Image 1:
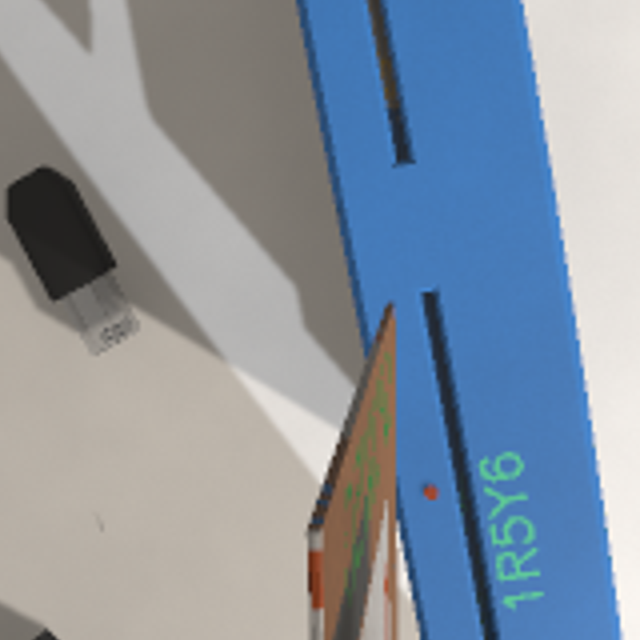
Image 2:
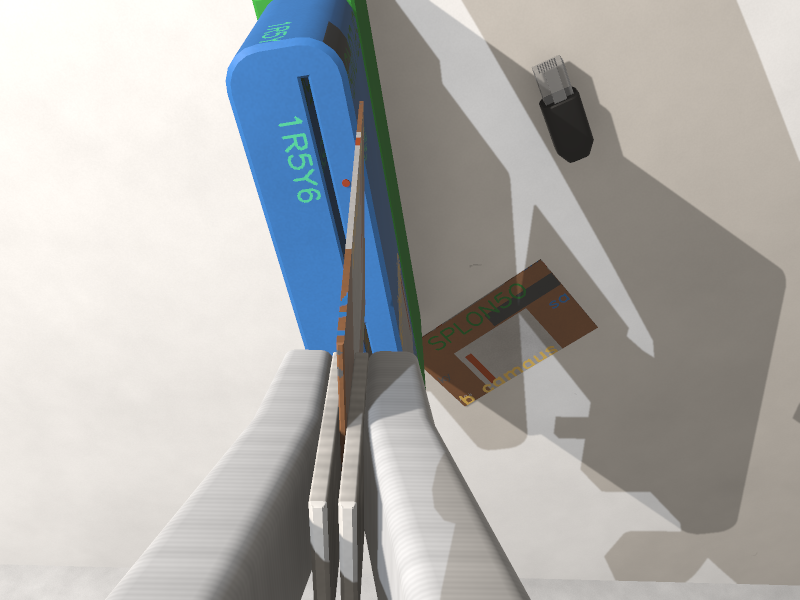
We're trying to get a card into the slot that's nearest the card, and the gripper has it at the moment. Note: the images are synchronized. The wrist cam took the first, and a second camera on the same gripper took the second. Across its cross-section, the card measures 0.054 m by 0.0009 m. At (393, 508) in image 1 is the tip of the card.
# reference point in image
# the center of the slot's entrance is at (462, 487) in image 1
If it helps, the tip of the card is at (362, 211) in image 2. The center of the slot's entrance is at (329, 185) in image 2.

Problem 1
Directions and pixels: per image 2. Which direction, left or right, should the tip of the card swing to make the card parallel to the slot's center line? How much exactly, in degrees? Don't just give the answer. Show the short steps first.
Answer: Tip at (362, 211)
50 mm back along its center line: (355, 338)
If it were straight, that would be at (355, 340)
The difference has a component of 0.6 px left
At about 5.53 px/mm, that's 0.6 / 5.53 = 0.1 mm
Its tail end leans asin(0.1 / 50) = 0° that way
So: 0°
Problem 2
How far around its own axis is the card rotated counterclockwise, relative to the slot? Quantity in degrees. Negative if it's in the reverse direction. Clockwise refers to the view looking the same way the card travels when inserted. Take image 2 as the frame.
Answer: -10
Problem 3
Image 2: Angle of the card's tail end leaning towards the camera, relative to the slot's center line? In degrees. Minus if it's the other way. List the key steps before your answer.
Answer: If it were straight, the card would be seen about 28° from end-on
It's seen about 27° from end-on
Its tail end leans 28 - 27 = 1° towards the camera, so its tip points away from the camera
So: 1
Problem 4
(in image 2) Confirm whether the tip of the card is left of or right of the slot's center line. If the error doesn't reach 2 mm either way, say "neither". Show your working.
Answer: Tip at (362, 211), slot at (329, 185)
Gap along the axis ≈ 12.6 mm
Pushed straight in, it lands at (363, 188)
Its miss has a component of 34.9 px right
Scale that way ≈ 3.92 px/mm
Offset = 34.9 / 3.92 = 8.9 mm
So: right
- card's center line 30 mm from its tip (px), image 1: (378, 596)
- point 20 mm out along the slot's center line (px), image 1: (461, 533)
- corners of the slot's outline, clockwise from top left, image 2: (300, 81), (308, 80), (353, 272), (346, 273)
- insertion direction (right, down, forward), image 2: [-0.02, -0.57, 0.82]
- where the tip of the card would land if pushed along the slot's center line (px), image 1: (398, 480)
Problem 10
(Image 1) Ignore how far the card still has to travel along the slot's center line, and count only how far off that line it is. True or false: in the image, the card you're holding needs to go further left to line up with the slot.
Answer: False
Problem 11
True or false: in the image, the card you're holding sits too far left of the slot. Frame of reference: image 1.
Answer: True
